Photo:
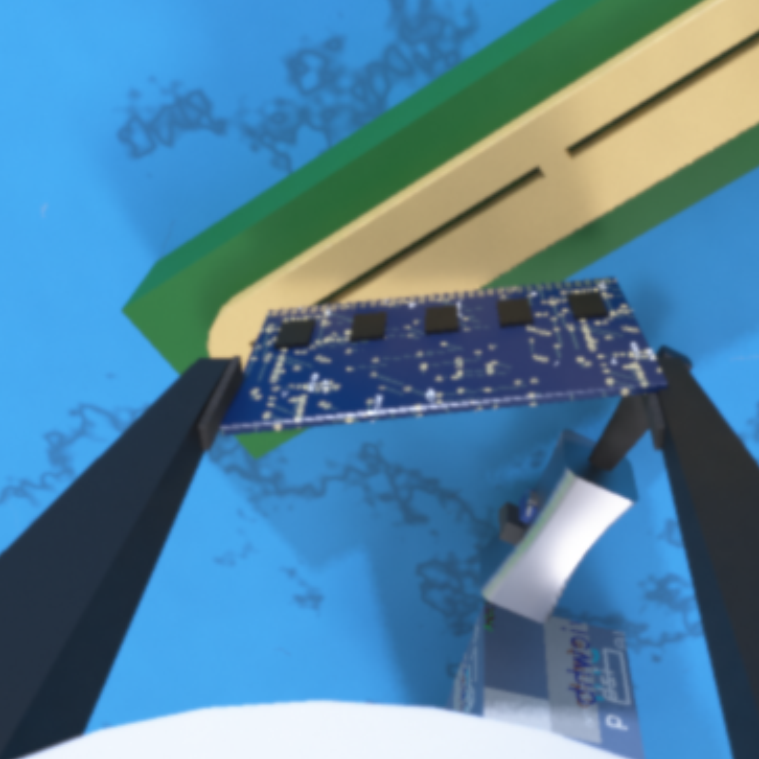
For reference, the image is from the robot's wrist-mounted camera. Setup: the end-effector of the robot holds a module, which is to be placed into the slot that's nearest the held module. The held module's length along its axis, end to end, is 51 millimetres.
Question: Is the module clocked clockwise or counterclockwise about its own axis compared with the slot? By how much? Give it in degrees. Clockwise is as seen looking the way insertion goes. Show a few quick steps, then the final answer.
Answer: Across its leading end, its midline runs from (276,312) to (608,280)
Matched to the slot, that would run from (308,382) to (583,206)
So it's rolled about 28° clockwise
So: Clockwise, 28 degrees

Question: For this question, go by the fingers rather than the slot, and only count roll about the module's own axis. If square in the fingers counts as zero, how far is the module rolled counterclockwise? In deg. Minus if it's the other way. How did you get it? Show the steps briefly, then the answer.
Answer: Across its leading end, its midline runs from (276,312) to (608,280)
Square in the fingers, that would run from (274,300) to (608,293)
So it's rolled about 5° counterclockwise
So: 5

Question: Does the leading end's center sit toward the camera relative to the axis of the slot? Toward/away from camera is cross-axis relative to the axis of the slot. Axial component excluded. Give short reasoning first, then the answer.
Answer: Leading end at (443,296), slot at (391,263)
Gap along the axis ≈ 2.6 mm
Pushed straight in, it lands at (443,291)
Its miss has a component of 20.0 px away from the camera
Scale that way ≈ 4.37 px/mm
Offset = 20.0 / 4.37 = 4.6 mm
So: No

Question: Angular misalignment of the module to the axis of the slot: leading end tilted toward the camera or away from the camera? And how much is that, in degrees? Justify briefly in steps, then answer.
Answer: Leading end at (443,296)
50 mm back along its center line: (445,405)
If it were straight, that would be at (430,431)
The difference has a component of 26.3 px toward the camera
At about 5.27 px/mm, that's 26.3 / 5.27 = 5.0 mm
Its tail end leans asin(5.0 / 50) = 6° that way, so its leading end points away from the camera
So: Away, 6 degrees

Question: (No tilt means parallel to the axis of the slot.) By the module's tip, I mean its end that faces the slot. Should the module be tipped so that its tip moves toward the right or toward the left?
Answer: Its tip should move toward the right.
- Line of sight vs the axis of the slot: 25 degrees
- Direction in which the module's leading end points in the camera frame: [-0.06, -0.33, 0.94]
